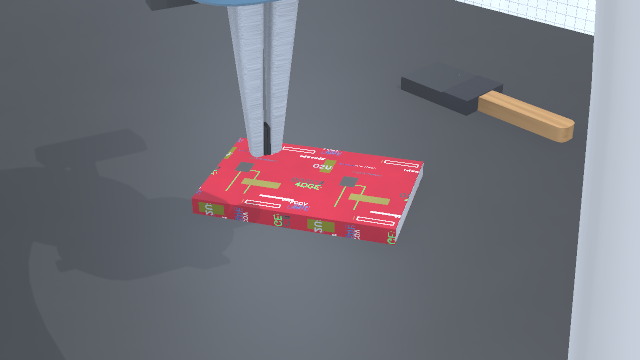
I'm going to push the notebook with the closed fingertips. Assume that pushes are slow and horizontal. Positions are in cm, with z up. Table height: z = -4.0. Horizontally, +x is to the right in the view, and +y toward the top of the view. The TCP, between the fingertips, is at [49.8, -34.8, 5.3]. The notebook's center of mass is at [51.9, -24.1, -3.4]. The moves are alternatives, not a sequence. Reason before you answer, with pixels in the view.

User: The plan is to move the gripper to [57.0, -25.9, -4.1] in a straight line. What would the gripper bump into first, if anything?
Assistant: Path of the gripper's tip: [265, 152] to [387, 207]
Height above the table: 9.3 cm to -0.1 cm
After 12.9 cm, a finger hits the notebook at [374, 204].
Answer: The notebook

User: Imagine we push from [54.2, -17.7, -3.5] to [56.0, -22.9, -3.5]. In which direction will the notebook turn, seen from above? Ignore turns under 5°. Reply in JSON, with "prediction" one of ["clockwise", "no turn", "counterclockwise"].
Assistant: Center of mass: [311, 186]
Path: [341, 143] to [369, 178]
Looking along the push, its line passes 4.2 cm left of the center of mass.
Pushing on the left turns it clockwise.
Answer: {"prediction": "clockwise"}
